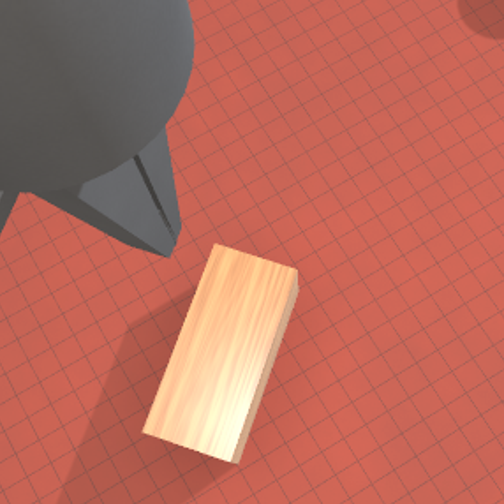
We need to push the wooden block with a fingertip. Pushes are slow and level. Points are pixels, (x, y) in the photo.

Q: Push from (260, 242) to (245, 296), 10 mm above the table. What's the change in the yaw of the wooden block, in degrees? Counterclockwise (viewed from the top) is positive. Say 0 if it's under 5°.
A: 0
